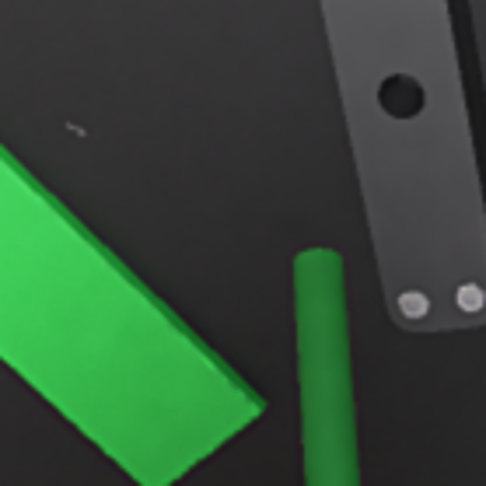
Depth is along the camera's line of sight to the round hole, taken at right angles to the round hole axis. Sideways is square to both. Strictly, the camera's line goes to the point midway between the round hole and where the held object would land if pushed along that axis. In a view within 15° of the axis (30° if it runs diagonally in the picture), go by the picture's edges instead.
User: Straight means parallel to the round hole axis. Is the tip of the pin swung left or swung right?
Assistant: It's swung left.
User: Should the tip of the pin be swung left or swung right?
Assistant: It should be swung right.
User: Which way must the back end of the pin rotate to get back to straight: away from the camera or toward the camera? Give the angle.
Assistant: Toward the camera, 25°
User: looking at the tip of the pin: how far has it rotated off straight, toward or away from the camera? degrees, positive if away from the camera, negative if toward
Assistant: -25°
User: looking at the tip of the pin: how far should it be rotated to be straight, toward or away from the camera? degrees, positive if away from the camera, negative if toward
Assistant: +25°
